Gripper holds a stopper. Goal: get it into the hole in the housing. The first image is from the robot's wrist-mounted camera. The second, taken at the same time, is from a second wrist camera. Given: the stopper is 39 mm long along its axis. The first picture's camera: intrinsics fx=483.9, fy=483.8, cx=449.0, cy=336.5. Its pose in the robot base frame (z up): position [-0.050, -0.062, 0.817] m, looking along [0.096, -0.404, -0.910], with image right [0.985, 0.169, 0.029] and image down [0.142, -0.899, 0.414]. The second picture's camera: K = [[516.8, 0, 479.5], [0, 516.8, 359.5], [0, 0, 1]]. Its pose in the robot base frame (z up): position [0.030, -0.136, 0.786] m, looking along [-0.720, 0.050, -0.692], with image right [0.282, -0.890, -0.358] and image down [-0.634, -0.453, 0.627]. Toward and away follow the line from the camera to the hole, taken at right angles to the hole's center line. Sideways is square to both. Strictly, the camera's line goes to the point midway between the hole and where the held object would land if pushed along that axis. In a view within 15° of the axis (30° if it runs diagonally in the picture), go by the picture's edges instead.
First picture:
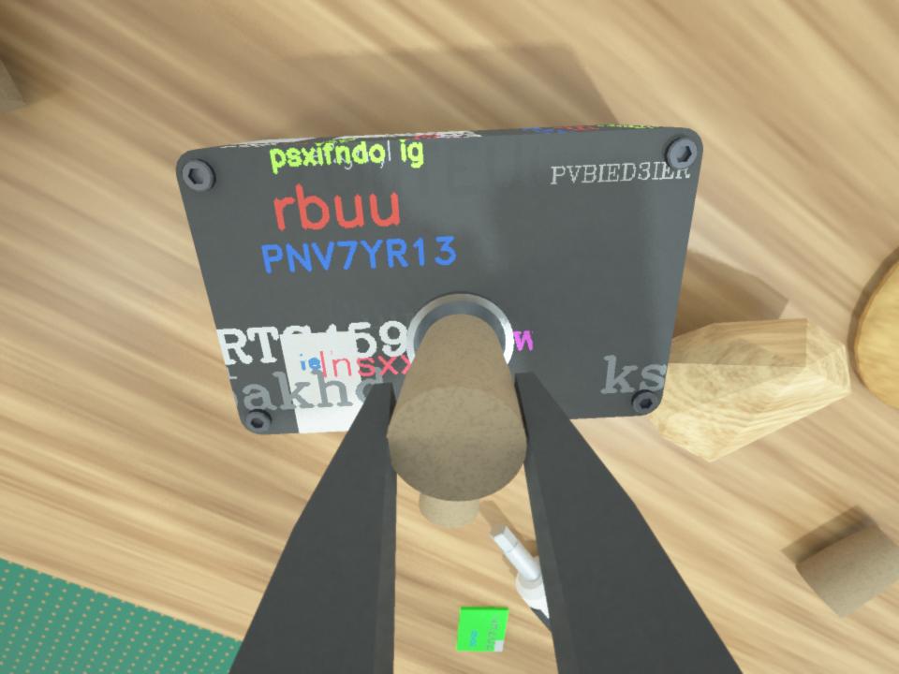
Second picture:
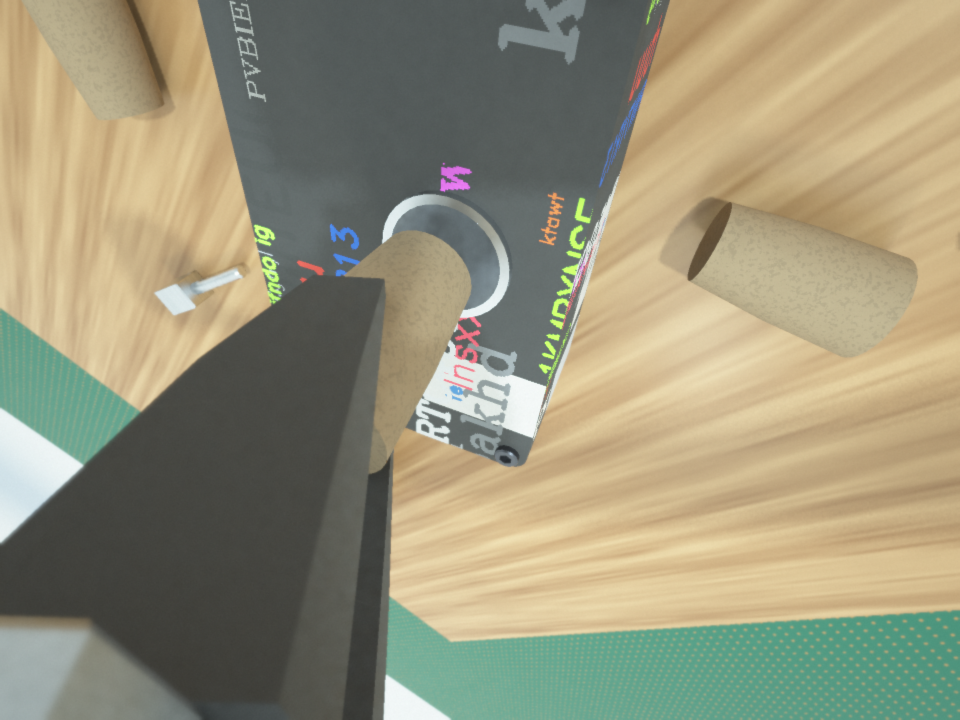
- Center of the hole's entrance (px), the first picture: [459, 344]
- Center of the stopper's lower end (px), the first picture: [460, 350]
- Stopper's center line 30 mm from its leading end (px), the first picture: [457, 418]
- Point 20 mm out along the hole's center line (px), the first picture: [464, 382]
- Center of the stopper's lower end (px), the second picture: [425, 274]
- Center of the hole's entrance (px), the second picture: [443, 260]
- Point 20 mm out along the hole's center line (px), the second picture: [398, 316]
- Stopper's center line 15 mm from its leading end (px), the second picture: [389, 322]
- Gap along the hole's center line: 6.0 mm
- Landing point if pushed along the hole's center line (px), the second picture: [438, 259]
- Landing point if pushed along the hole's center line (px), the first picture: [459, 340]
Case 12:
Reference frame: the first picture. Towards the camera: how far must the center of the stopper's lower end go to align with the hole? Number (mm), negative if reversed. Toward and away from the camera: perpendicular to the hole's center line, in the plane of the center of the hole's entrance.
-1.3
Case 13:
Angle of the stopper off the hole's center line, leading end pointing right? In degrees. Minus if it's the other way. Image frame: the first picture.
4
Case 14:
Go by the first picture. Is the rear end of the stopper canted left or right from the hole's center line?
Left
